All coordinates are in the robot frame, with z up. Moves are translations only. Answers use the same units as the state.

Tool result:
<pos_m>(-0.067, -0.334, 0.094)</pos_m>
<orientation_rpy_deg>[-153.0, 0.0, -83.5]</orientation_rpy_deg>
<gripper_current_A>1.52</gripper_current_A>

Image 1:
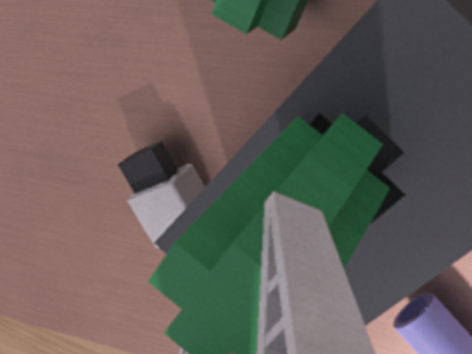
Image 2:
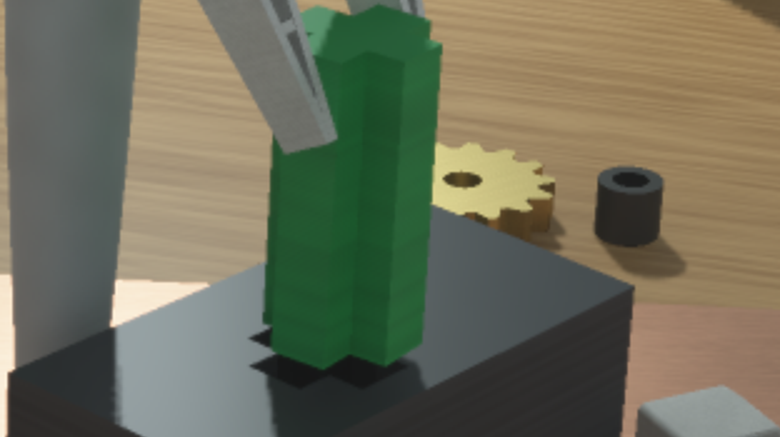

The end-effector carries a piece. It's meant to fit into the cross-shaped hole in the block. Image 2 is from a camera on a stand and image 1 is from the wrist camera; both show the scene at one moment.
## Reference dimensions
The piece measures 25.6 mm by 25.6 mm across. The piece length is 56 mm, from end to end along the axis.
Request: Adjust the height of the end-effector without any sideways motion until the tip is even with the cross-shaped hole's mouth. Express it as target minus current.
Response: (0.000, 0.000, -0.005)
